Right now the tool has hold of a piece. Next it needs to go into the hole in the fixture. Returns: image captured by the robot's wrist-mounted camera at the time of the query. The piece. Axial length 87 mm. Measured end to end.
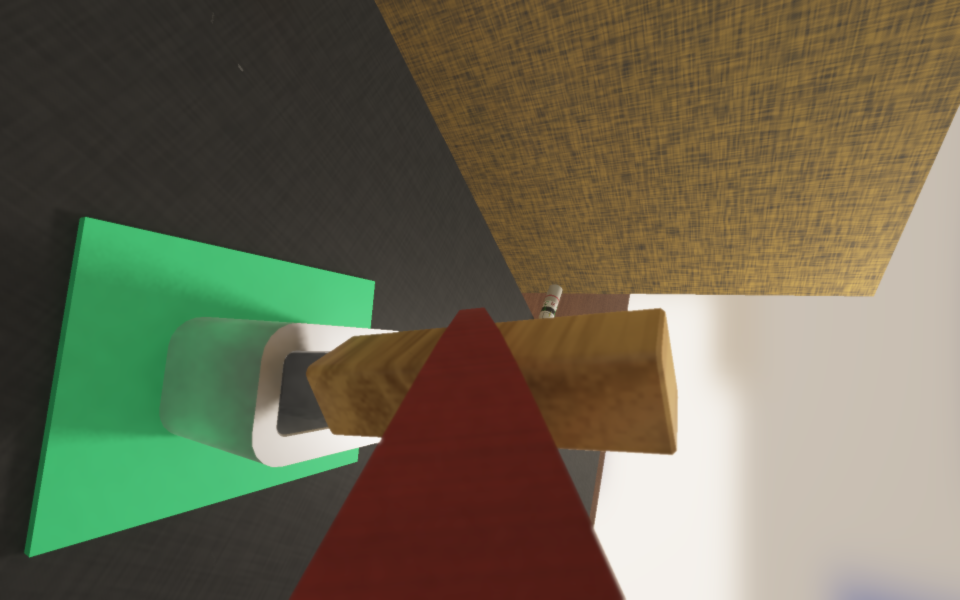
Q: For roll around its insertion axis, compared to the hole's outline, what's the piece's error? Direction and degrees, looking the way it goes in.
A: Counterclockwise 29°

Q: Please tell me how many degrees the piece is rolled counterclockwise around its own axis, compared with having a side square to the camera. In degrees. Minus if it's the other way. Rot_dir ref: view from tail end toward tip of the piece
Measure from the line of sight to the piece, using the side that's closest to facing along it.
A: +31

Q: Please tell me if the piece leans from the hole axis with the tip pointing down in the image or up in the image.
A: down

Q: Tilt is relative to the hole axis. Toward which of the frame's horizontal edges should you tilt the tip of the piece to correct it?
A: Toward the top edge

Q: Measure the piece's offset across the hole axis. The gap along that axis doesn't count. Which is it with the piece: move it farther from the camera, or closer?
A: Move it closer to the camera, 1 mm.

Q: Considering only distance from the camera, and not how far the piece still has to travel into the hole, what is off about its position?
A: It is too far from the camera

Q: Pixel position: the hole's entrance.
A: (315, 391)

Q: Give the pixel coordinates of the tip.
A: (344, 383)

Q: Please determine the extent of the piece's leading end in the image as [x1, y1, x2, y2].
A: [304, 336, 377, 434]

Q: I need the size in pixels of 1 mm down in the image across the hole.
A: 3.5

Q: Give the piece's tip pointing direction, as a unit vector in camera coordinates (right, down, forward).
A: [-0.88, 0.11, 0.47]

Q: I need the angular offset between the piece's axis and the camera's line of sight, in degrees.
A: 44

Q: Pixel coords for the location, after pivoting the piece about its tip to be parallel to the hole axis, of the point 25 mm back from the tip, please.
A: (413, 394)

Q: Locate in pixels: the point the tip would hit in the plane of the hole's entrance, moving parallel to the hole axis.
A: (320, 379)

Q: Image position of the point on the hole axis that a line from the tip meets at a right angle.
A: (339, 395)
